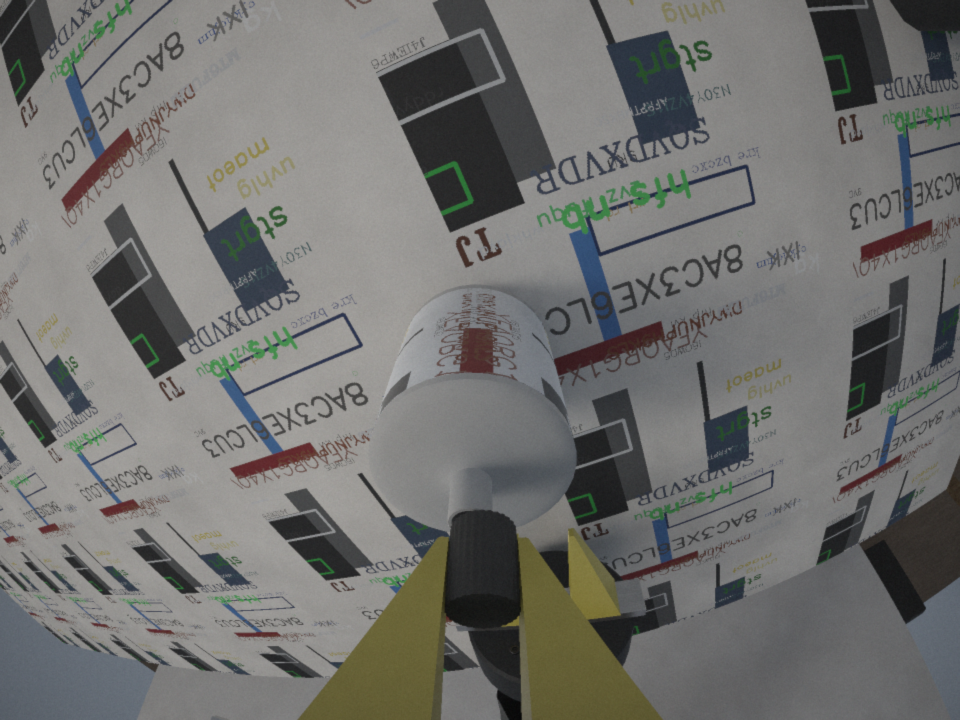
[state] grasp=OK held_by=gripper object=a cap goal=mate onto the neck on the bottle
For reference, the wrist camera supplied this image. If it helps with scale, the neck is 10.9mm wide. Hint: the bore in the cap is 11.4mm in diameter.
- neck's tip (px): [469, 523]
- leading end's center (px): [483, 531]
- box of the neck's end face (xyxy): [447, 508, 492, 536]
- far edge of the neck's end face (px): [469, 536]
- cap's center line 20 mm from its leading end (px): [482, 602]
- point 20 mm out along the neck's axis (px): [467, 592]
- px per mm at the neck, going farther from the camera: 2.7
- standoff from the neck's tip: 2.1 mm
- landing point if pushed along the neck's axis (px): [483, 524]
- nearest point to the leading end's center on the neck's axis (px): [469, 529]
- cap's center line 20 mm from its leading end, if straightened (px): [482, 602]

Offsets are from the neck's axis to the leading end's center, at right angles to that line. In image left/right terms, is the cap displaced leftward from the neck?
No

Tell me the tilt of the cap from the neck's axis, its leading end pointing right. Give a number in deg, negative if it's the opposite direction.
0

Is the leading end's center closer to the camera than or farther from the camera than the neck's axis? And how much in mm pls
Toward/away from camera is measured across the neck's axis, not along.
farther, 0.4 mm
